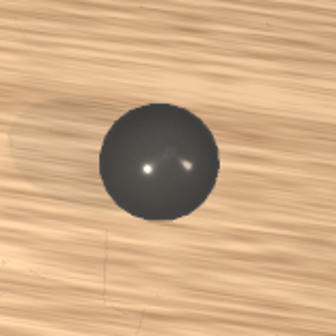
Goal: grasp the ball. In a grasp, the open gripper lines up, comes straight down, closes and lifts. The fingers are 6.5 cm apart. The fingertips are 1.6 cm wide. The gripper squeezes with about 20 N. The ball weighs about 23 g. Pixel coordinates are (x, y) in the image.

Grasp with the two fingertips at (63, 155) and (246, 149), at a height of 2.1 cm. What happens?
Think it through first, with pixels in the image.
Way in: clear.
The fingers overlap it by 2.1 cm from their tips.
Width at the pads: 4.1 cm
Once gripped, the pads press on it about 10° from head-on.
Weight: about 23 g
Center of mass: (158, 162), 0.4 cm horizontally from the middle of where it's gripped
The pads can hold that.
Answer: It's held firmly, and lifts cleanly.
